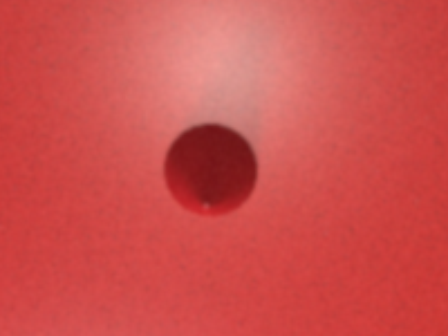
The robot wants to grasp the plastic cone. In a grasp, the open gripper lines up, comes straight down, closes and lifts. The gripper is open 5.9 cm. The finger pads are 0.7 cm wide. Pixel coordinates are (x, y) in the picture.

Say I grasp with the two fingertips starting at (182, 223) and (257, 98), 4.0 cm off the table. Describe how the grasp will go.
It's held firmly, and lifts cleanly.
